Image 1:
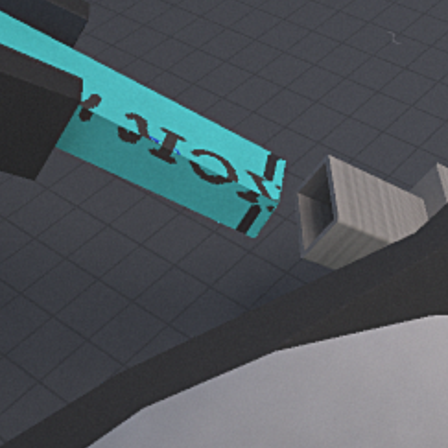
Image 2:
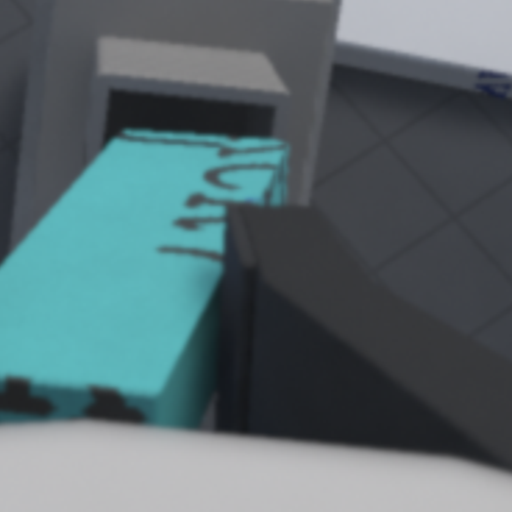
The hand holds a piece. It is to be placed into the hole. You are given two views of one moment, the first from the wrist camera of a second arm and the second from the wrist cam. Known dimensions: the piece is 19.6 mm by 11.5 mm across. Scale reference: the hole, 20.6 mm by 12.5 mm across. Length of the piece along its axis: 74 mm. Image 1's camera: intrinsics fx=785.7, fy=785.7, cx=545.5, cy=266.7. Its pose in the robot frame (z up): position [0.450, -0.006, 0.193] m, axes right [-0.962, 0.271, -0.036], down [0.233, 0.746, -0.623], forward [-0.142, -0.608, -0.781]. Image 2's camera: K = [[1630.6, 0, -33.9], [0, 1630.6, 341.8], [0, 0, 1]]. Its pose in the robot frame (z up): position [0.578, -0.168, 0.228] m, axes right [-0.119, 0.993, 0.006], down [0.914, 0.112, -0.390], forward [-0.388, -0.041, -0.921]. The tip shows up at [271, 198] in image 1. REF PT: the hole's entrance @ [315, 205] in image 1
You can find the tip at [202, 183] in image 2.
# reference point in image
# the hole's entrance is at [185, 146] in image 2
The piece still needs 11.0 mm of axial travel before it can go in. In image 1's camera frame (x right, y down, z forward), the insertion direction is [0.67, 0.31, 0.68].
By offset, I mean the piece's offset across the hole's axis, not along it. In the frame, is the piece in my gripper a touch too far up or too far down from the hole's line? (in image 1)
down
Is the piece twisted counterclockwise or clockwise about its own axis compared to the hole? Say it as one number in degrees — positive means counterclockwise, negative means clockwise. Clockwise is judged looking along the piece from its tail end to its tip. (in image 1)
6
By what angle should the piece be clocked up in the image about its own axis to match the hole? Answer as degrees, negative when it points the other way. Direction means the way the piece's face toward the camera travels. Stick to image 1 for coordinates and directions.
-6
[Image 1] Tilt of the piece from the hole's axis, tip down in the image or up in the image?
Down
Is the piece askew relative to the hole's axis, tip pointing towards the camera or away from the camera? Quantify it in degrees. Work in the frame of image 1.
Towards, 13°
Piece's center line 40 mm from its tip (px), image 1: [96, 112]
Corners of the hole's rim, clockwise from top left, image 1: [325, 161], [334, 219], [304, 250], [297, 192]
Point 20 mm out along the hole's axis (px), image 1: [240, 174]
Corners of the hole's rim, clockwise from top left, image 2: [109, 87], [276, 105], [261, 204], [96, 186]
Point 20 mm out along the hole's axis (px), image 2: [194, 183]
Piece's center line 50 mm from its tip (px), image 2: [104, 336]
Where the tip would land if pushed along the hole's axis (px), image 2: [197, 162]
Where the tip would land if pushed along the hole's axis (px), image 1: [311, 214]
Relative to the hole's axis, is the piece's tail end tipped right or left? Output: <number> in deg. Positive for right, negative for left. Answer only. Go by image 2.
-14
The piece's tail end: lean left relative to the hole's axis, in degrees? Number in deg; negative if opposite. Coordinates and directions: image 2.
14
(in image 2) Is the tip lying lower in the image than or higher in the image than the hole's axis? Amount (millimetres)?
Lower, 2.0 mm
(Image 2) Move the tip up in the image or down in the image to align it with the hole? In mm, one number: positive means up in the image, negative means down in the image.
2.0
